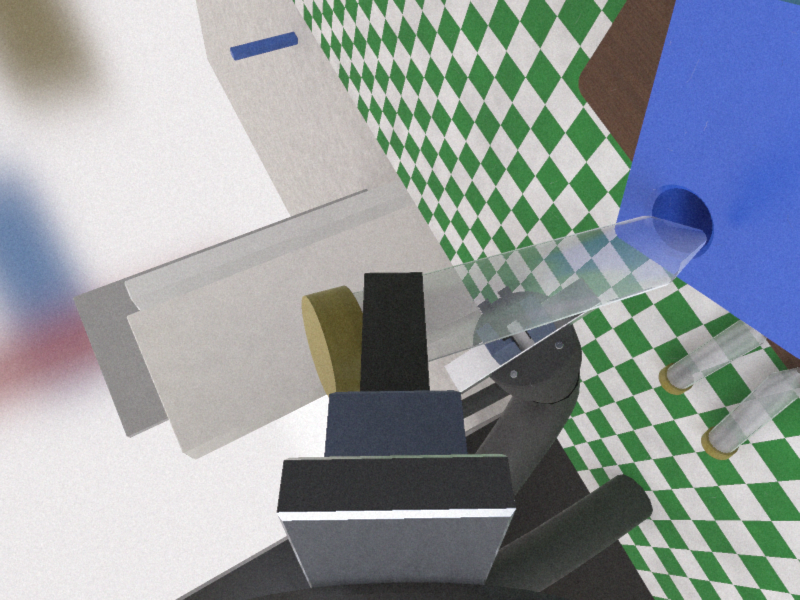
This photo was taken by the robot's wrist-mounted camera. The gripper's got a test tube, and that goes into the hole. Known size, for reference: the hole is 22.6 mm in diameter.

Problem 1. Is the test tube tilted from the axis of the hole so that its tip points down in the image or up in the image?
Down
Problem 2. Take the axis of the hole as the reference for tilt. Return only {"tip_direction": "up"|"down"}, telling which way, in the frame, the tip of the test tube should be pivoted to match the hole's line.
{"tip_direction": "up"}
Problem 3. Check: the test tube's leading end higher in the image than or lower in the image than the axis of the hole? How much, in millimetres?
Lower, 7.2 mm
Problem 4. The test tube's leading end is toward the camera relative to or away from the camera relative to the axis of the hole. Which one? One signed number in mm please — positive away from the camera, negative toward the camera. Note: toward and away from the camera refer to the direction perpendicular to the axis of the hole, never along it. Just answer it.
-12.2
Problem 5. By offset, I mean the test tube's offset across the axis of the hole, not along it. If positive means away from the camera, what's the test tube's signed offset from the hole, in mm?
-12.2 mm
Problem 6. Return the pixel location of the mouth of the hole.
(676, 222)
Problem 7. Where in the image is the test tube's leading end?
(698, 237)
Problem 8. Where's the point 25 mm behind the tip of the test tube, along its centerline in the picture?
(634, 256)
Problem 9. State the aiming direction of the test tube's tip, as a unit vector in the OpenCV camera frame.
[0.91, -0.25, 0.32]
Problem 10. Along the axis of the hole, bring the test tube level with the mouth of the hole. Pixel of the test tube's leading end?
(717, 228)
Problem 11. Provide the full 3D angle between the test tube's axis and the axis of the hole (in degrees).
9 degrees
